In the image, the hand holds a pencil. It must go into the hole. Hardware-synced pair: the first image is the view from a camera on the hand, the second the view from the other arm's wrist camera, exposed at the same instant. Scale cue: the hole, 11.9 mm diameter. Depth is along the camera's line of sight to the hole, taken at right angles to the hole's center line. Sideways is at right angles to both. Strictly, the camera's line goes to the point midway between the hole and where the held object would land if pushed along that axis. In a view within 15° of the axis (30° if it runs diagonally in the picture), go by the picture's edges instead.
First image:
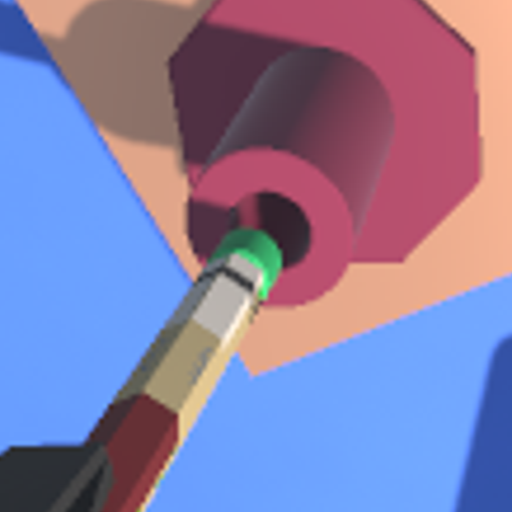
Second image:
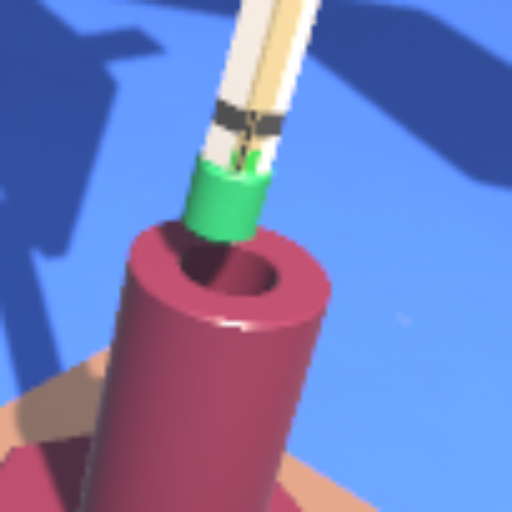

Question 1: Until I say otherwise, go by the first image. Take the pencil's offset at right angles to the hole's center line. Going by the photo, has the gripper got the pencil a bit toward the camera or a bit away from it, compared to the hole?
A bit away from the camera, 2.3 mm.
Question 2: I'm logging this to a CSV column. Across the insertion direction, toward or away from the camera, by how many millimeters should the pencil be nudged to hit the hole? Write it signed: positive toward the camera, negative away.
2.3
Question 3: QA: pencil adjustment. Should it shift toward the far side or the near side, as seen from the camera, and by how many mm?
Near side, 2.3 mm
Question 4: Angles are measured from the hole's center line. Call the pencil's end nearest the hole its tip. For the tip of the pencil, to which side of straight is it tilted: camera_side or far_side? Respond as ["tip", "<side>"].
["tip", "far_side"]
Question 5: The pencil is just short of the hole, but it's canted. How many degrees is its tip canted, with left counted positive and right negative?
-2°
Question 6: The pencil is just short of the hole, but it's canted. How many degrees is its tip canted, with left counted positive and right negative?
-2°
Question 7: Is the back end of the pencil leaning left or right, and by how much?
Left, 2°
